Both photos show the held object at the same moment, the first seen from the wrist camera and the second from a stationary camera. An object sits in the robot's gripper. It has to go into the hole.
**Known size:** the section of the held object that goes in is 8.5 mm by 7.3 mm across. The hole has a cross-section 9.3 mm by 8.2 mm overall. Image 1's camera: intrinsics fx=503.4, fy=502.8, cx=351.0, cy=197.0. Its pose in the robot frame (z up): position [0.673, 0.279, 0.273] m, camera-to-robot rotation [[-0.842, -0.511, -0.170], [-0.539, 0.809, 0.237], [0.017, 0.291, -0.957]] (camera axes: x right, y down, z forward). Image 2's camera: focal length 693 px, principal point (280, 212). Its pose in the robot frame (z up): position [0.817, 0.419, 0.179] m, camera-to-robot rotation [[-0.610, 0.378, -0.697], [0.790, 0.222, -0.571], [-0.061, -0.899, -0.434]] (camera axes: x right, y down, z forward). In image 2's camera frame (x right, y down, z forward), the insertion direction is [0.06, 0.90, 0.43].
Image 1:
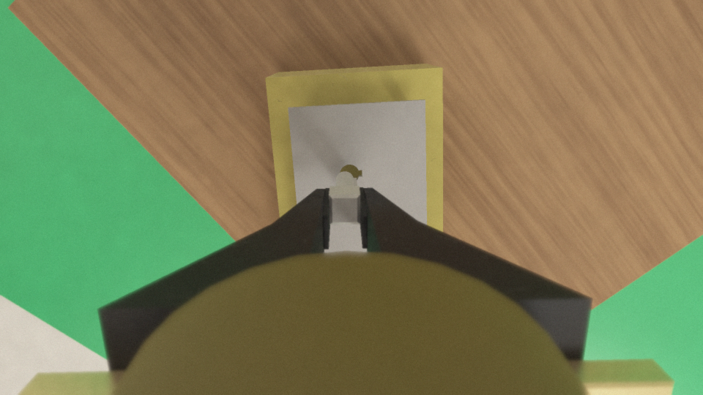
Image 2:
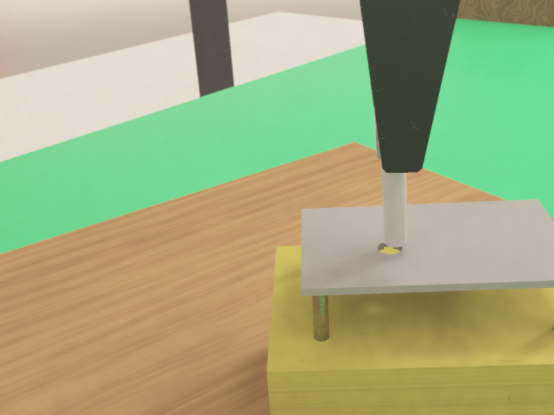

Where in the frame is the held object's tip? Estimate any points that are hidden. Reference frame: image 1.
(344, 180)

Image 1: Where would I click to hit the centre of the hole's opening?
(349, 174)

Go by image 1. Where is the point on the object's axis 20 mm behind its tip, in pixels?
(344, 191)

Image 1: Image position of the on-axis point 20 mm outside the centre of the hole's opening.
(350, 186)

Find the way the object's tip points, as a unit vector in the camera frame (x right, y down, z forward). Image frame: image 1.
[-0.01, -0.26, 0.97]

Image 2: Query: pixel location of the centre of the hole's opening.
(389, 247)

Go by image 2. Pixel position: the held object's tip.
(395, 241)

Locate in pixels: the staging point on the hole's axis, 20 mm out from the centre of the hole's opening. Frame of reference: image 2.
(390, 191)

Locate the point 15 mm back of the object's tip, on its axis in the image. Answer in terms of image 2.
(394, 199)

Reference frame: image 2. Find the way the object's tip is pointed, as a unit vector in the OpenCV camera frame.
[0.10, 0.90, 0.43]

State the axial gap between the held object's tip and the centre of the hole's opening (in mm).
3.4

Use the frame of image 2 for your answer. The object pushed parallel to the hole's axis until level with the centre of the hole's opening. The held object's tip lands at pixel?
(395, 250)

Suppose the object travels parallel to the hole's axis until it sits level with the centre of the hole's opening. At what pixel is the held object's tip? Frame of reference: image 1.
(344, 177)

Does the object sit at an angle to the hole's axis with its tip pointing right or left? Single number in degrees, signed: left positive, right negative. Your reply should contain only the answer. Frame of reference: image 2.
-2
